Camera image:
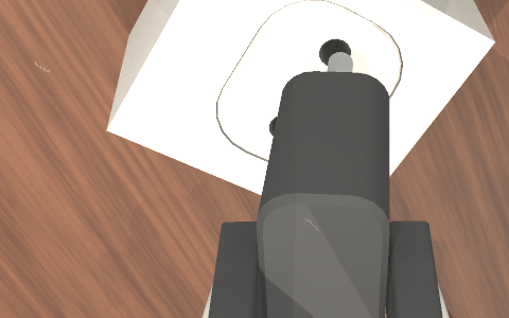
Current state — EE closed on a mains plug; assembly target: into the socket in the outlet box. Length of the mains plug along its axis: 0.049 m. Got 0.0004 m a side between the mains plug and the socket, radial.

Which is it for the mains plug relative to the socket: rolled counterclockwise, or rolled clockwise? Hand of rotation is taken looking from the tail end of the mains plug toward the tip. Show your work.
Across its tip, its midline runs from (328, 106) to (351, 107)
Matched to the socket, that would run from (330, 101) to (349, 112)
So it's rolled about 32° counterclockwise
So: counterclockwise
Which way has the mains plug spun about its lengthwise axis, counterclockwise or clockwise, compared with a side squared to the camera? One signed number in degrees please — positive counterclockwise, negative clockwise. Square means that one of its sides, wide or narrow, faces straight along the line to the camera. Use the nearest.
4
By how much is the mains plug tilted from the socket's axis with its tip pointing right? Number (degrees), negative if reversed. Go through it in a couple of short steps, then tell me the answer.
Tip at (340, 106)
30 mm back along its center line: (330, 212)
If it were straight, that would be at (359, 211)
The difference has a component of 28.1 px left
At about 6.51 px/mm, that's 28.1 / 6.51 = 4.3 mm
Its tail end leans asin(4.3 / 30) = 8° that way, so its tip points right
So: 8
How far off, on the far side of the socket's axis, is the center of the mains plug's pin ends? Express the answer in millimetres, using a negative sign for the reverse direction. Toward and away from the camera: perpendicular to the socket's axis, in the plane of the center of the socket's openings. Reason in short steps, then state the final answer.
Tip at (340, 106), socket at (308, 91)
Gap along the axis ≈ 8.5 mm
Pushed straight in, it lands at (336, 83)
Its miss has a component of 4.0 px toward the camera
Scale that way ≈ 4.46 px/mm
Offset = 4.0 / 4.46 = 0.9 mm
So: -0.9
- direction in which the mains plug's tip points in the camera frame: [0.05, -0.56, 0.82]
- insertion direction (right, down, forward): [-0.10, -0.56, 0.83]
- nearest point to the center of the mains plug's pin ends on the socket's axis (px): (311, 115)
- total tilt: 8 degrees
